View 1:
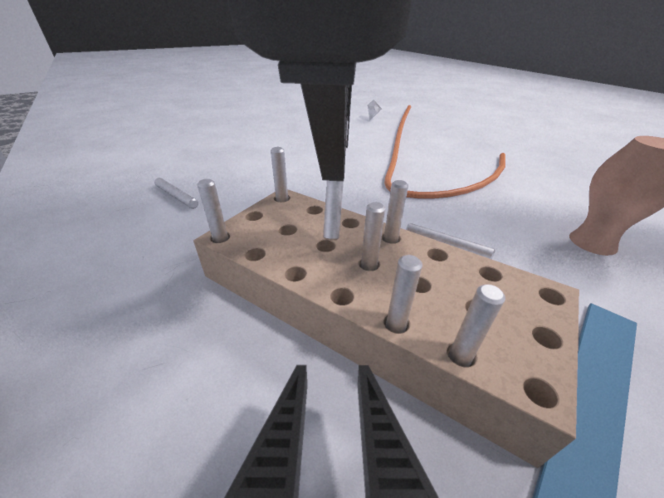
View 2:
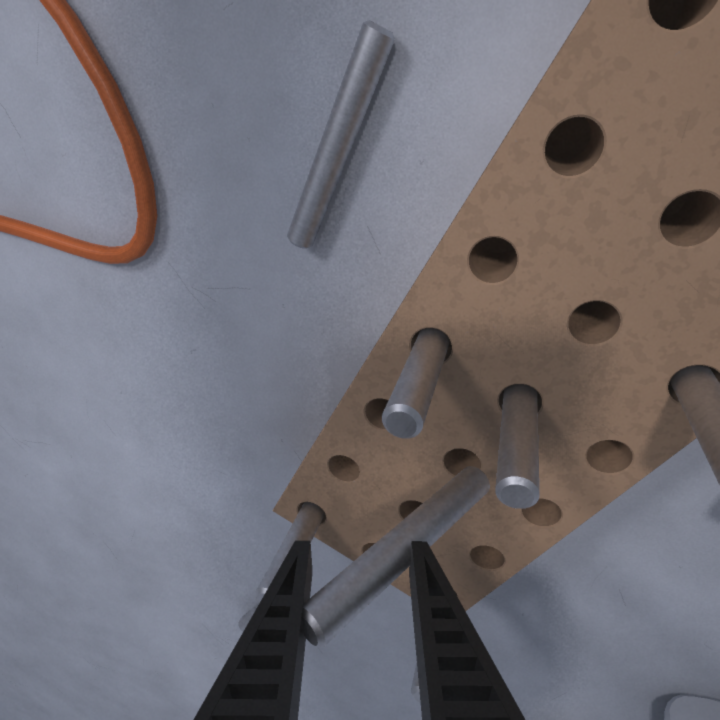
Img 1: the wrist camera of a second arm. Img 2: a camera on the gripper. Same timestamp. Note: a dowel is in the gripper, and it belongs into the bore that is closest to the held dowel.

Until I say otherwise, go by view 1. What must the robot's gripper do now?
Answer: Tilt the dowel's rear end 4° left and 27° towards the camera, pivoting on its tip. Move the dowel 3.1 mm left and 5.9 mm away from the camera. Then push it straight in.
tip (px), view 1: (330, 239)
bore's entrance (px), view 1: (325, 245)
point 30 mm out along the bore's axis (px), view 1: (325, 203)
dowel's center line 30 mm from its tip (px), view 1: (334, 187)
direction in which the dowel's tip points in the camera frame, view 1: [-0.07, 0.98, 0.19]
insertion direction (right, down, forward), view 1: [-0.01, 0.78, 0.63]
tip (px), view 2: (478, 478)
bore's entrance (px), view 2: (461, 464)
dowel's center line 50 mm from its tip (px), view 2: (360, 582)
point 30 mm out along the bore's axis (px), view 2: (448, 536)
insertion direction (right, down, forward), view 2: [0.30, -0.47, 0.83]
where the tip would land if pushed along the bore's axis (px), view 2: (480, 458)
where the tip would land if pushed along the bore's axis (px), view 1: (330, 251)

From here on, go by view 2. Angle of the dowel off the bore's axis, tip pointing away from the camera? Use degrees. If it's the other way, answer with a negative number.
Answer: 1

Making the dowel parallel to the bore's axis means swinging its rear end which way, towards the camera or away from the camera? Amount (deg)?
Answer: away, 1°
